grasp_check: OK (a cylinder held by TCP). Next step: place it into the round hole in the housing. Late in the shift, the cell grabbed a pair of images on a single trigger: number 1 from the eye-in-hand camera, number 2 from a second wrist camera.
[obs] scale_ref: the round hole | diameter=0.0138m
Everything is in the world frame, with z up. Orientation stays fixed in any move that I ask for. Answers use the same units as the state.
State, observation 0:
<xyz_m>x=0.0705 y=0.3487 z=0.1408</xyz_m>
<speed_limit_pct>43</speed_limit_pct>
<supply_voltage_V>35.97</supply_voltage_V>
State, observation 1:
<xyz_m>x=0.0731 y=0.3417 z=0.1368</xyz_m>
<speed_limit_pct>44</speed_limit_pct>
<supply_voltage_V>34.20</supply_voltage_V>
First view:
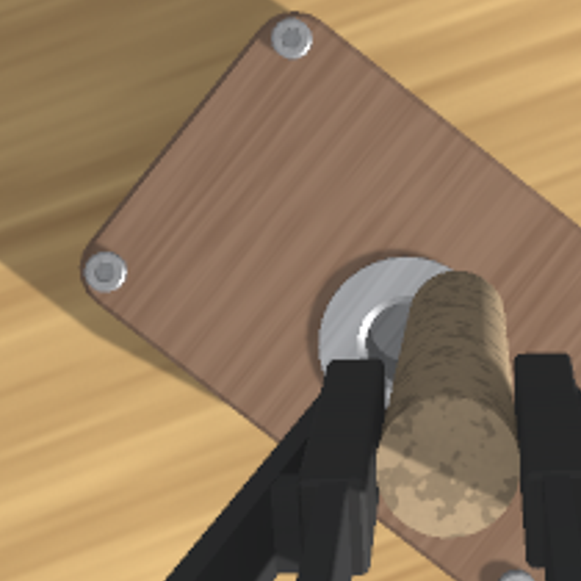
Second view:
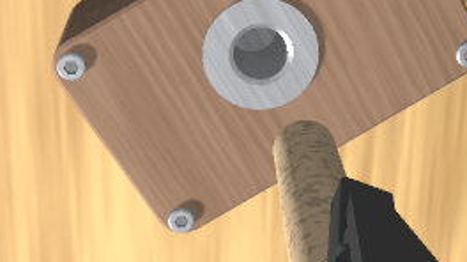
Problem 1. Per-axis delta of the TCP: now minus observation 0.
x=0.0026 y=-0.0070 z=-0.0040
